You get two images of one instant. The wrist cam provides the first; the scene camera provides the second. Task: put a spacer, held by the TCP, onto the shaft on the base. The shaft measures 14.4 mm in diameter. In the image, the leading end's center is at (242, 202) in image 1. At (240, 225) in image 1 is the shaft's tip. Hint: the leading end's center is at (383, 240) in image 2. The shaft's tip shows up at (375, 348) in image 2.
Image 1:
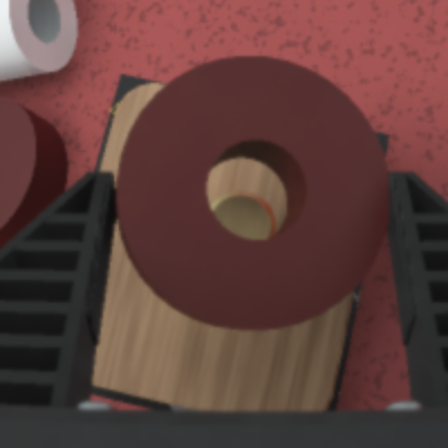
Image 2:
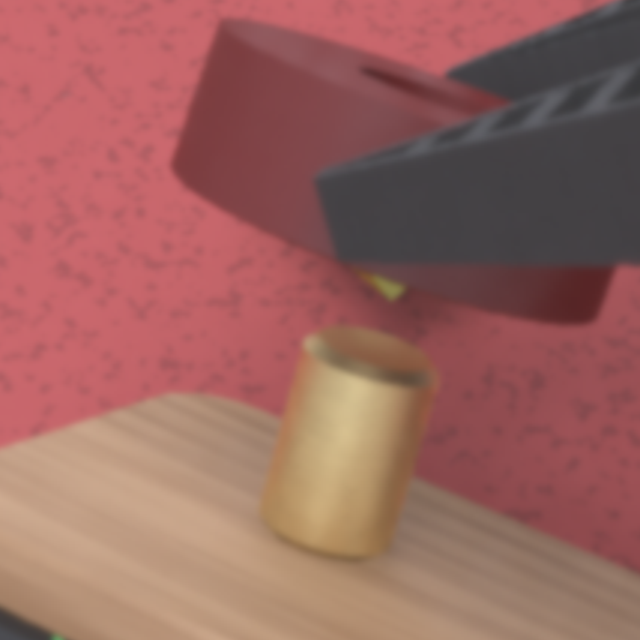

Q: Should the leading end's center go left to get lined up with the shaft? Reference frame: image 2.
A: no

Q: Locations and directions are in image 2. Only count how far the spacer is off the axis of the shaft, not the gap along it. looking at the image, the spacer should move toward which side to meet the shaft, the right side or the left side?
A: the right side

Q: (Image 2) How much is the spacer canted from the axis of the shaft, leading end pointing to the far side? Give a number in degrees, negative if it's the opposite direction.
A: -6

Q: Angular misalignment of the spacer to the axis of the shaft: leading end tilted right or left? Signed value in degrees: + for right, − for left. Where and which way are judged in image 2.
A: -4

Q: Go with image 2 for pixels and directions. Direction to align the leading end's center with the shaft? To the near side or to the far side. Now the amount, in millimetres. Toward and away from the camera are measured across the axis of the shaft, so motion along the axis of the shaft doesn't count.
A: near side, 0.2 mm

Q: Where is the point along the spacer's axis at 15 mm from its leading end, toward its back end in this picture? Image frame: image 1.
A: (257, 189)

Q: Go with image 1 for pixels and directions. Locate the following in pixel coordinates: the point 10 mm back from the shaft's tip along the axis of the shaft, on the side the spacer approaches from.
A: (242, 215)

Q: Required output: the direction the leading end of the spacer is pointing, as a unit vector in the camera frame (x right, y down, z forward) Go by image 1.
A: [-0.17, 0.16, 0.97]

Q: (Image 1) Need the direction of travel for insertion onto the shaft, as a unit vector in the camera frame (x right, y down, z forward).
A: [-0.06, 0.22, 0.97]

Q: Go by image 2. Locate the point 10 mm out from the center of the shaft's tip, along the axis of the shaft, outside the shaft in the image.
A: (400, 256)

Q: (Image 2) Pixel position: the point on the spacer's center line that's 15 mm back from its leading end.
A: (433, 100)

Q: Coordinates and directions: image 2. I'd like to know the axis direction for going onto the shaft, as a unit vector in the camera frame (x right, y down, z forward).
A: [-0.25, 0.92, 0.29]

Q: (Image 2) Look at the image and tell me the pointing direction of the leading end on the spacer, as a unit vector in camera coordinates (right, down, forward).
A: [-0.33, 0.92, 0.20]

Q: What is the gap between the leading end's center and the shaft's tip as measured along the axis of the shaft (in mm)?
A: 11.1 mm

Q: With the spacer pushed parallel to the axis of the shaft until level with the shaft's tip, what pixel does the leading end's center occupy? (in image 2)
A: (354, 341)

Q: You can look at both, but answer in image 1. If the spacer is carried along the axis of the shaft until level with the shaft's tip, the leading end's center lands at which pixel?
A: (239, 214)
